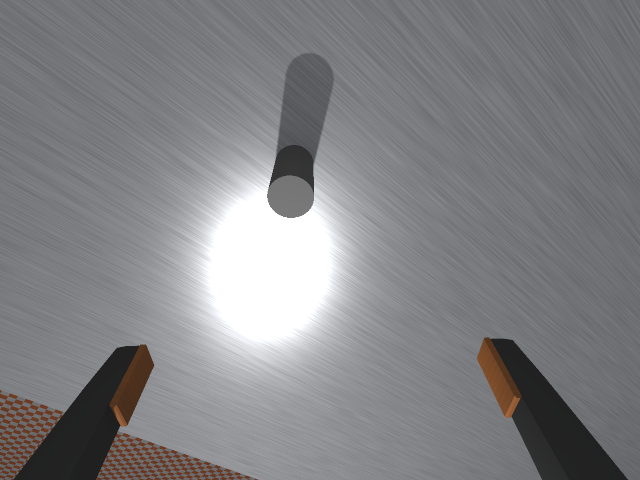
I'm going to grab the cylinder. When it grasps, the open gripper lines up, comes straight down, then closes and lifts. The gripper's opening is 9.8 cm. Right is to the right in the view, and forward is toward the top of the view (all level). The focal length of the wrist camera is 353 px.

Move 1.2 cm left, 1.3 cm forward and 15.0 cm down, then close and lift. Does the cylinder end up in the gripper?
No

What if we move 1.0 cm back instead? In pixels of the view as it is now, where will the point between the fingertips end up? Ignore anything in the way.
(316, 372)

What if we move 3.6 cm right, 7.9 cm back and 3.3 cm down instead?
(387, 402)
